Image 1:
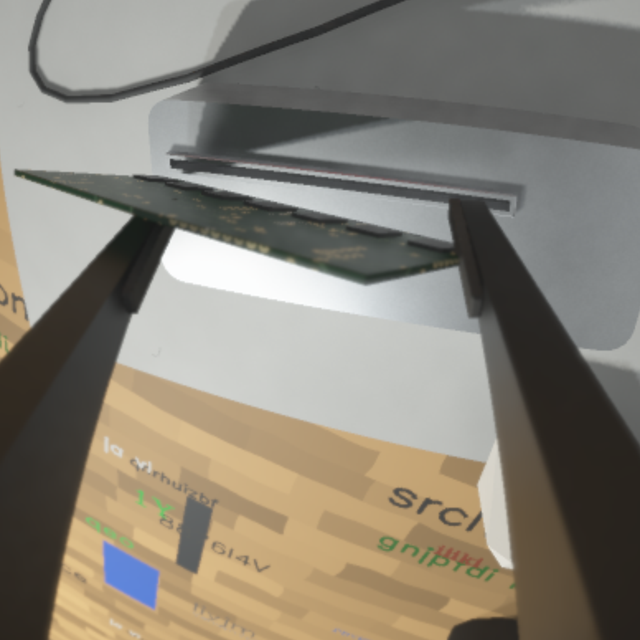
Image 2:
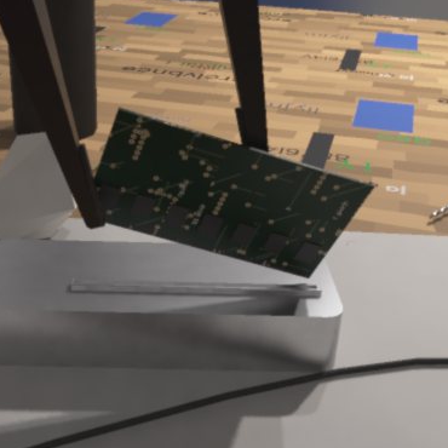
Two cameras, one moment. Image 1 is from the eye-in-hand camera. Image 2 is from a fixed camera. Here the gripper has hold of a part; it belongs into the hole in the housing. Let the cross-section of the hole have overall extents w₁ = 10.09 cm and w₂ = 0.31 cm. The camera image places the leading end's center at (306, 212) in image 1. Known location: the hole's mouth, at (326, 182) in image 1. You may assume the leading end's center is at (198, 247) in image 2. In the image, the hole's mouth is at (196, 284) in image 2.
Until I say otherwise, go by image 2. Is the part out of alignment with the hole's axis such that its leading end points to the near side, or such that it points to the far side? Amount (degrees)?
far side, 19 deg
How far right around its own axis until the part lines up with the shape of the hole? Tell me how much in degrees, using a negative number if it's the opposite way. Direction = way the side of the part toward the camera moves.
0
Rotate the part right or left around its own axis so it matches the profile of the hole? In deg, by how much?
0 deg
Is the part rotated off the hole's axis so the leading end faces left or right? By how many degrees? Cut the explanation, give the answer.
left, 18 deg
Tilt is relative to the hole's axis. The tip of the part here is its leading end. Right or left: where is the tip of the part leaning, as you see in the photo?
left
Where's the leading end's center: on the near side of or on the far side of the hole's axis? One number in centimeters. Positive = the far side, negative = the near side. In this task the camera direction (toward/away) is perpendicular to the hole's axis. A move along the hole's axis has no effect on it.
+0.23
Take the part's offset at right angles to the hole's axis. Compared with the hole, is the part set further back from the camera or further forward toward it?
Further back
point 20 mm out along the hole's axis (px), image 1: (301, 209)
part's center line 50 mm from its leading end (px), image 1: (155, 210)
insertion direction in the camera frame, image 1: [0.25, -0.38, 0.89]
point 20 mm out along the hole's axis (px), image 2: (198, 241)
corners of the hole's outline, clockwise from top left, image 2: (78, 279), (313, 285), (314, 288), (78, 283)
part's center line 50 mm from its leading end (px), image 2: (244, 159)
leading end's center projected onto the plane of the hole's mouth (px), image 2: (196, 281)
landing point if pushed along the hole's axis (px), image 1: (326, 190)
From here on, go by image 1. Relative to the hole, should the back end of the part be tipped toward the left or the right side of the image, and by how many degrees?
Toward the right side, 16 degrees
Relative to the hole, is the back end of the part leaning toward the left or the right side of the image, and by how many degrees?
Toward the left side, 16 degrees
